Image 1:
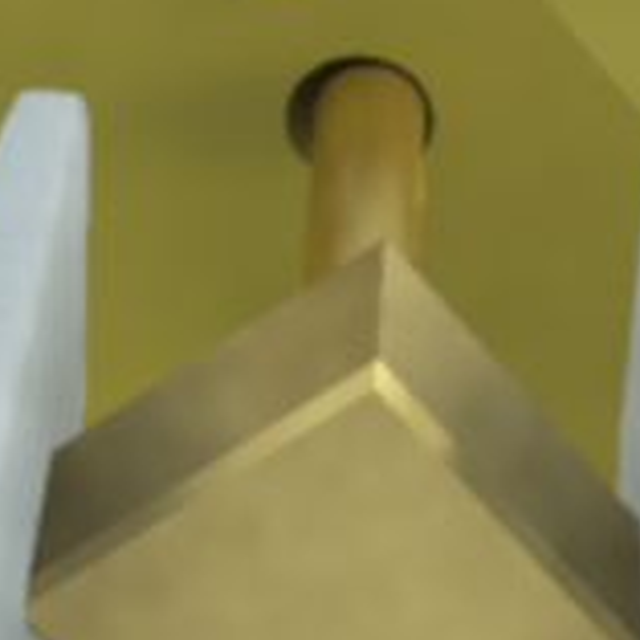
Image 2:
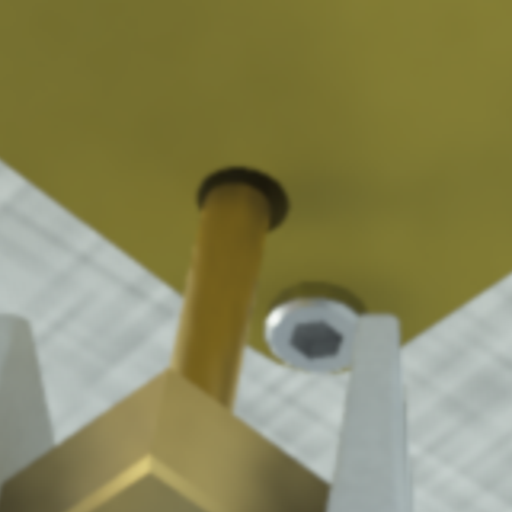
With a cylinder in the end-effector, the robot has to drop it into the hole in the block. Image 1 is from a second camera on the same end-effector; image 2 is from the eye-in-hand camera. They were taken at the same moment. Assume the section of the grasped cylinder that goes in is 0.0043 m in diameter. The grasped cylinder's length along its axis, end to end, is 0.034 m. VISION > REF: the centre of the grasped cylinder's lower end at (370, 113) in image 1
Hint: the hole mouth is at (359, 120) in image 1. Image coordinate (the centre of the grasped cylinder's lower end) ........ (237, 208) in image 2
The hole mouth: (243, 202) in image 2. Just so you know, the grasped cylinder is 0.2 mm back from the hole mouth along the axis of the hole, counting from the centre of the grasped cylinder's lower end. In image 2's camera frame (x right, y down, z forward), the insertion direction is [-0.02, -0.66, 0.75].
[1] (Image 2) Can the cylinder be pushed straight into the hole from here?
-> Yes. It's lined up and straight, so slide it straight in.
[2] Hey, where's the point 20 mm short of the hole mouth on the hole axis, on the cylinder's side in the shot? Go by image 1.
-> (339, 409)
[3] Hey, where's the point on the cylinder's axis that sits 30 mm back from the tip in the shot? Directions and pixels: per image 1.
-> (339, 579)
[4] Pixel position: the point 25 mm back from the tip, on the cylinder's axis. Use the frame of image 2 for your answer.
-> (181, 486)
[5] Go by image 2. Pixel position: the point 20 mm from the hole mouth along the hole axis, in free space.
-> (200, 418)
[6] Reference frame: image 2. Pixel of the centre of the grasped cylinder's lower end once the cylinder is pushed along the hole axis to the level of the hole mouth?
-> (237, 207)
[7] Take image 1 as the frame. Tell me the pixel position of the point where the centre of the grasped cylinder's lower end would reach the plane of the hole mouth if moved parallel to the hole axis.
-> (370, 111)
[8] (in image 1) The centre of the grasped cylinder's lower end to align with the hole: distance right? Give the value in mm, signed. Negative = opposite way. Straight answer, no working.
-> -0.4
